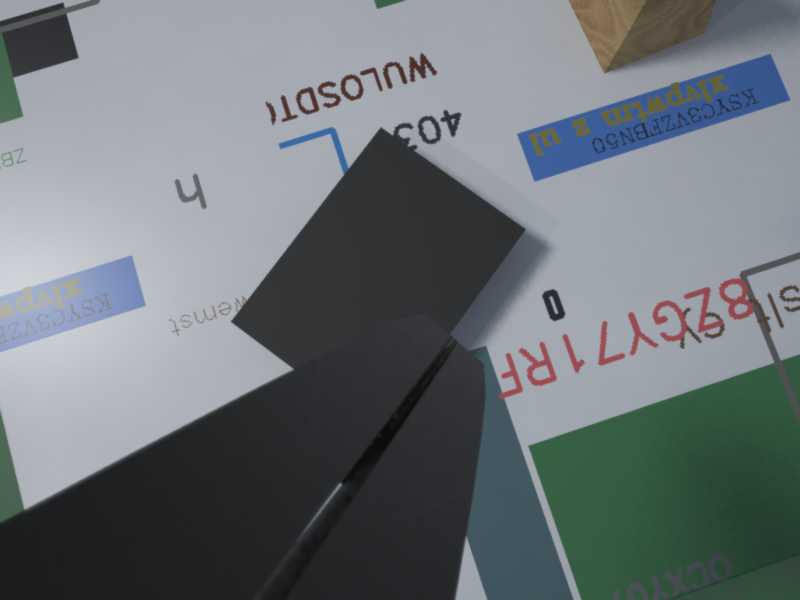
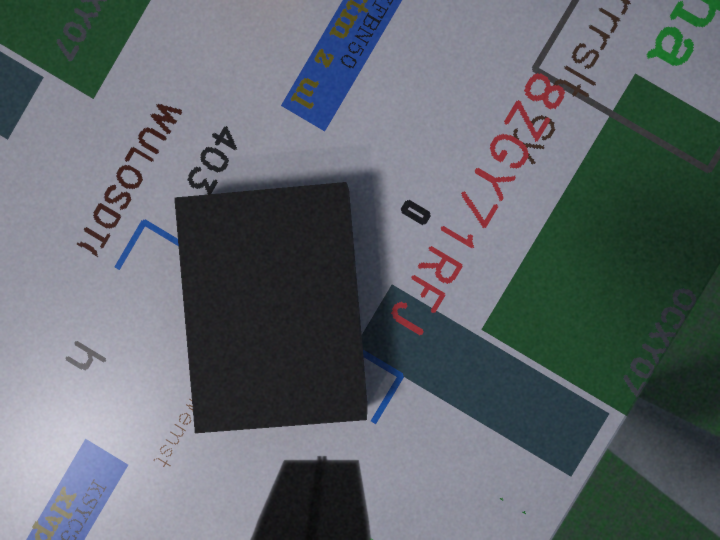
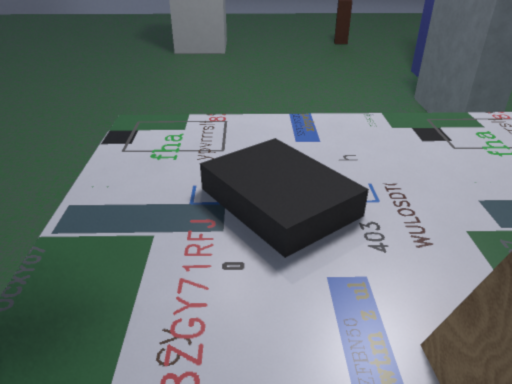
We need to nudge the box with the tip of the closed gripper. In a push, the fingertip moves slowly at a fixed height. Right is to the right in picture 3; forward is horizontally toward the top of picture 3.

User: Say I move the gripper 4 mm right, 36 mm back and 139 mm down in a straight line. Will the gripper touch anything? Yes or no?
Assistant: No
